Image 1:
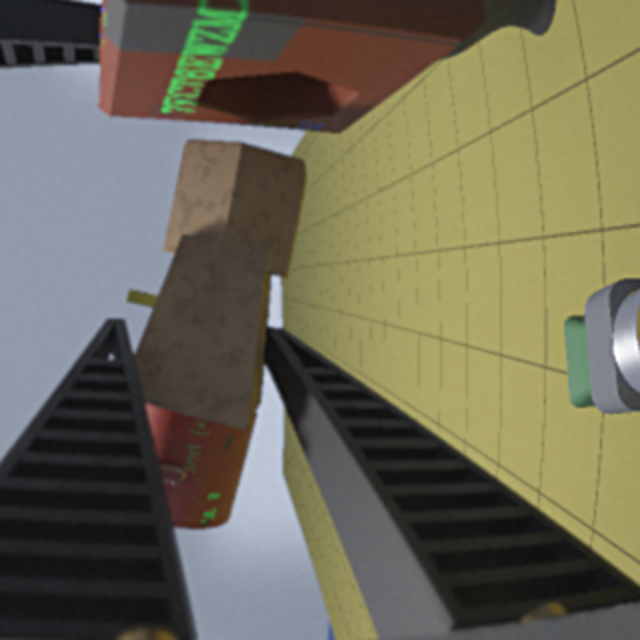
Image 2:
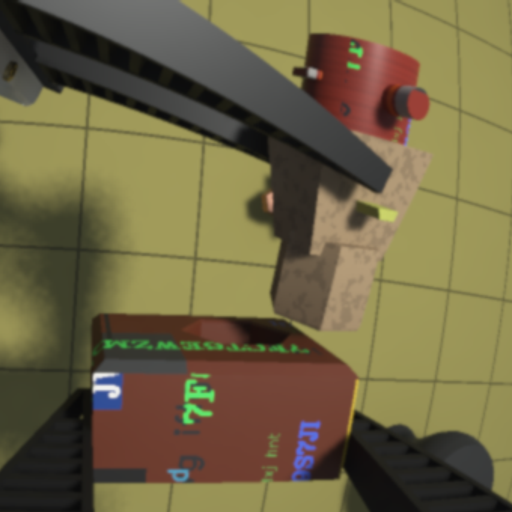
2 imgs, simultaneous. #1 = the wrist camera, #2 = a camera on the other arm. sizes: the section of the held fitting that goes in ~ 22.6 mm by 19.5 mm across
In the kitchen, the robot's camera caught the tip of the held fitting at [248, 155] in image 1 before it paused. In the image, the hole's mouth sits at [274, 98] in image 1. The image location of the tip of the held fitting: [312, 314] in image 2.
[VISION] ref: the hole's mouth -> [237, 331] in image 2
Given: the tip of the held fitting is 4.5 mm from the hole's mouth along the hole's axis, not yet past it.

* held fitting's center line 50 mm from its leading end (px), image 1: [183, 456]
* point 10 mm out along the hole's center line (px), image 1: [274, 167]
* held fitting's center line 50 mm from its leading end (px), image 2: [359, 88]
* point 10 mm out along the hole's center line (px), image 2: [241, 285]
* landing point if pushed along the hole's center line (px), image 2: [310, 333]
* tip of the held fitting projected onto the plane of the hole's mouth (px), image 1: [249, 128]

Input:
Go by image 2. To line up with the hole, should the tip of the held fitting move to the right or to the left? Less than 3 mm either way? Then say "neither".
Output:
left

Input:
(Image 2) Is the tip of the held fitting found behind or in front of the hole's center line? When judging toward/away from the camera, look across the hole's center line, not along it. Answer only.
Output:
behind

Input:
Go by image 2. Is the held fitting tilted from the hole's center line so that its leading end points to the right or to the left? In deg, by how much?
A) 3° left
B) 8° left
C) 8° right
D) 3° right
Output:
B

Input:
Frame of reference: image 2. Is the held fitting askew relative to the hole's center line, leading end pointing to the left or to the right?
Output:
left

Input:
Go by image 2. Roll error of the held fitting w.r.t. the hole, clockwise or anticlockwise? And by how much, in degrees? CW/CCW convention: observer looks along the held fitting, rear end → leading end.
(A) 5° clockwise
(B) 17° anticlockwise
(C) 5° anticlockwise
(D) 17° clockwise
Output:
B

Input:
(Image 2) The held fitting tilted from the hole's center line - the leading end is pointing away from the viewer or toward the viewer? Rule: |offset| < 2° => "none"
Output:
away

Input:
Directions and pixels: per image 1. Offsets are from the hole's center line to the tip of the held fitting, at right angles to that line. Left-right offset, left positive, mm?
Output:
3.8 mm

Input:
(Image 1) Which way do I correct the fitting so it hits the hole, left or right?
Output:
right

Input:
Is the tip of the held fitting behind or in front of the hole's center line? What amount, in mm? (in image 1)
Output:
behind, 16.7 mm

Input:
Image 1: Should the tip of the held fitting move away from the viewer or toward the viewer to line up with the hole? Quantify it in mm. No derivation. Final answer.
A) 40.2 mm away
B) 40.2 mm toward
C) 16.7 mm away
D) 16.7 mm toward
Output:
D
